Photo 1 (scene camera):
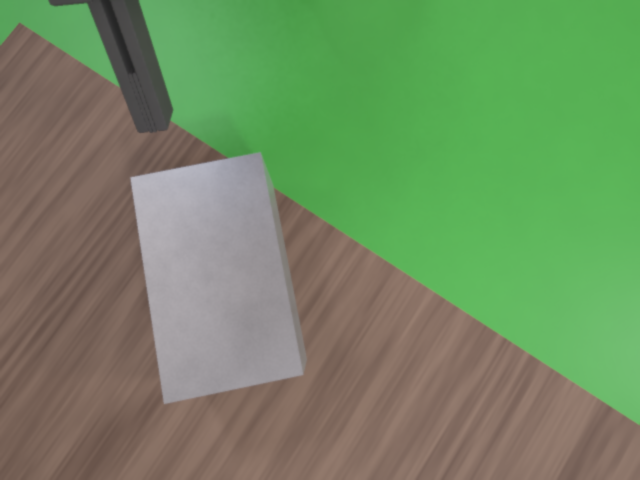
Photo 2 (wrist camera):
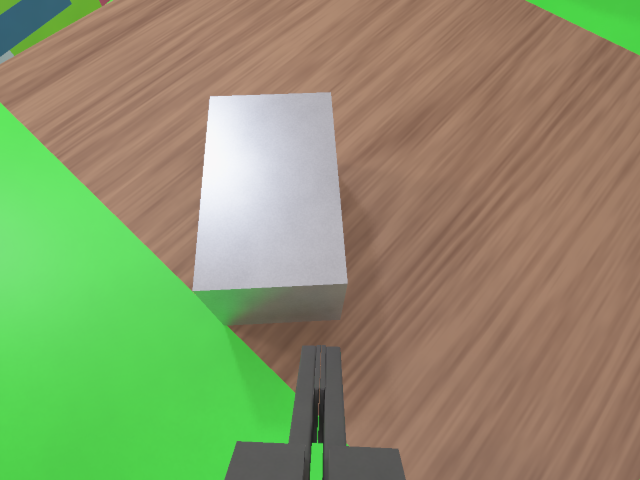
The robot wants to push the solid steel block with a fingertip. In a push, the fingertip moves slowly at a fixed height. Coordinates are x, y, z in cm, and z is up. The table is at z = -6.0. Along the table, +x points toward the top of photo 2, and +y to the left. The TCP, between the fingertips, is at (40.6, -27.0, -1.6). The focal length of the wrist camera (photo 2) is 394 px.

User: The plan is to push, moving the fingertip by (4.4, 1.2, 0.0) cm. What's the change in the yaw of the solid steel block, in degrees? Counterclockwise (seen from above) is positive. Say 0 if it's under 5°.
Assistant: 0

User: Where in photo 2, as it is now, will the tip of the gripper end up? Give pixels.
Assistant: (291, 260)

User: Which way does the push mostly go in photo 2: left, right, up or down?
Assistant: up

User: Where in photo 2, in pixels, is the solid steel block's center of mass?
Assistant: (276, 210)

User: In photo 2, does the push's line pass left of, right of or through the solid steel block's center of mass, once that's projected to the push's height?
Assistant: Through it

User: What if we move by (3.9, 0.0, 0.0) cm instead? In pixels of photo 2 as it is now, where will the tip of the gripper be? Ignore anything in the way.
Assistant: (319, 272)

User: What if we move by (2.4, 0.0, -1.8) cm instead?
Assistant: (320, 317)
